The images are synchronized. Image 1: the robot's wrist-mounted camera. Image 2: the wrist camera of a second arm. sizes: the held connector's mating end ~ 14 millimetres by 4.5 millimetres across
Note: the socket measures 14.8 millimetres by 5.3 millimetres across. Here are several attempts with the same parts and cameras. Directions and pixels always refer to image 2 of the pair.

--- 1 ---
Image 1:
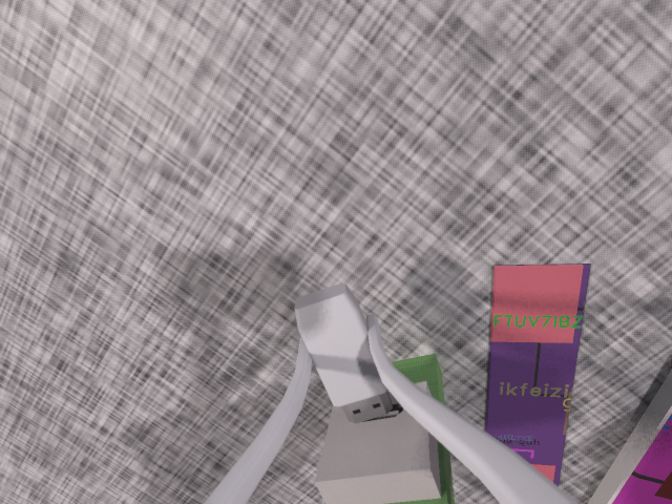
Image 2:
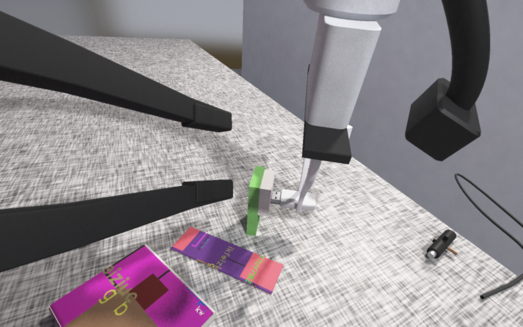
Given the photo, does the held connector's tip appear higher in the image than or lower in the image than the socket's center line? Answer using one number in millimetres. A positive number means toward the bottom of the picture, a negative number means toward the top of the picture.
-1.9
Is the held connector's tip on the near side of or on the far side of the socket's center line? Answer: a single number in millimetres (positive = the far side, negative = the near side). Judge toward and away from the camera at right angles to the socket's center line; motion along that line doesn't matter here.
1.8
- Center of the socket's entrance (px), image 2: [271, 198]
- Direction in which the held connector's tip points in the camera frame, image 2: [-0.99, -0.13, 0.07]
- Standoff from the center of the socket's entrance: 0.2 mm

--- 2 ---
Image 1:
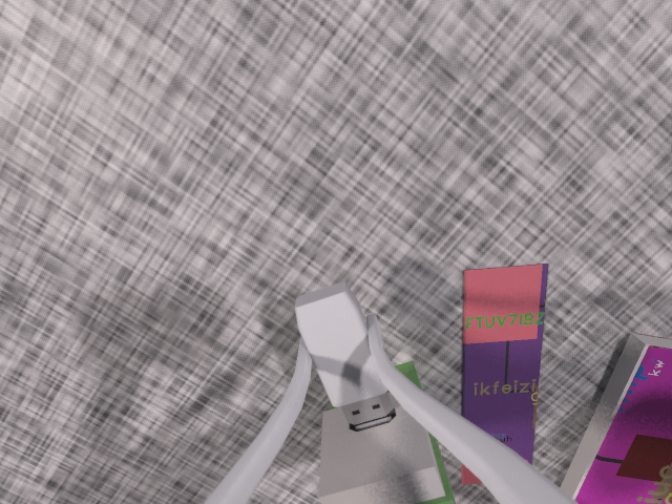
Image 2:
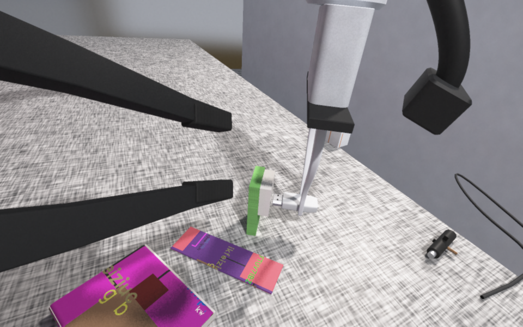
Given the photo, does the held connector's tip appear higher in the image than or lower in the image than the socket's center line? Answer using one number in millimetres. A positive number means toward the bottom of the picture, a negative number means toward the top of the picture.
0.0
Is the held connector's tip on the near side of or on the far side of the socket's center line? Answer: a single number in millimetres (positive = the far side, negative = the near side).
0.0
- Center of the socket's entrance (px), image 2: [271, 198]
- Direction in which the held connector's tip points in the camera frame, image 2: [-0.99, -0.14, 0.06]
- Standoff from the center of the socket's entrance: 2.0 mm

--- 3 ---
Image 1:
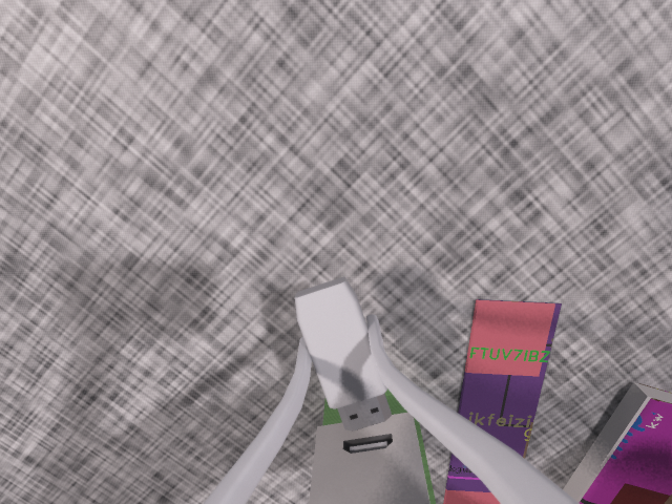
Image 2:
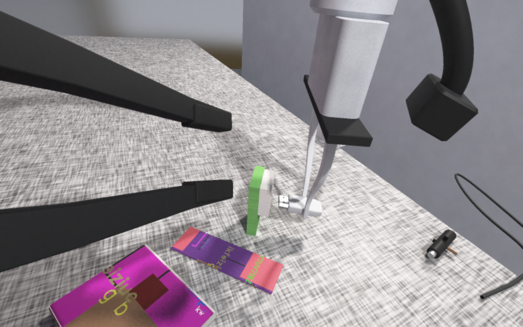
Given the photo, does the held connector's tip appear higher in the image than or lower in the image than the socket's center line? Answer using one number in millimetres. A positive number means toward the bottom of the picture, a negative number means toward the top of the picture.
1.1
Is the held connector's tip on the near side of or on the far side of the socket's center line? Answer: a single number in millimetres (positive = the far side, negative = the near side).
-1.5
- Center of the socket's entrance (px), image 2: [271, 198]
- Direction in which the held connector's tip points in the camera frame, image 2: [-0.97, -0.22, -0.12]
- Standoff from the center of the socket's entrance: 7.7 mm
